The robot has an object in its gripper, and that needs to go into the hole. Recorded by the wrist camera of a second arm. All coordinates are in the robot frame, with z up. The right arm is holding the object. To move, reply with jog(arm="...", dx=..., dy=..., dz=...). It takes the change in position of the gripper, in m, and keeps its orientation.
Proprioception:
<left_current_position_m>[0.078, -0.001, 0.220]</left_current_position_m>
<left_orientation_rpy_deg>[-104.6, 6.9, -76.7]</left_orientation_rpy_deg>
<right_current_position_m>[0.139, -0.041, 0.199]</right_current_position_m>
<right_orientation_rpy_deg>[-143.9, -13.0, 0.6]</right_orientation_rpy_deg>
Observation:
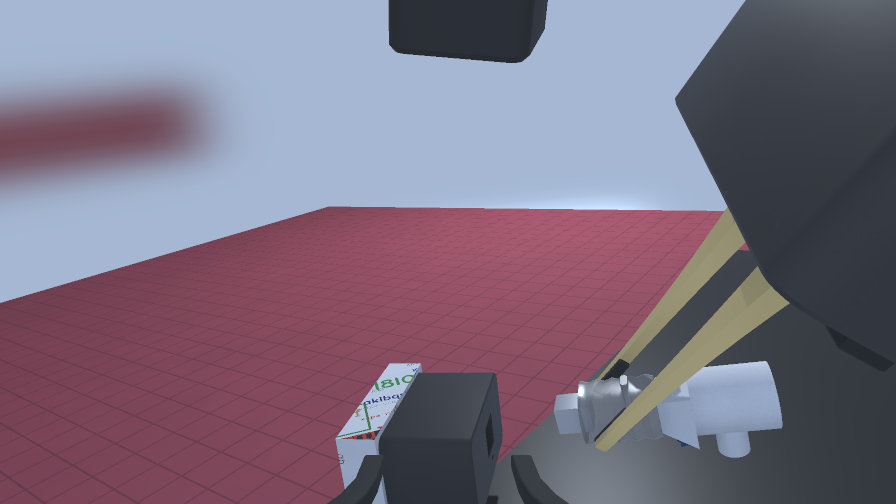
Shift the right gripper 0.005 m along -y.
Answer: jog(arm="right", dx=0.000, dy=-0.005, dz=0.000)
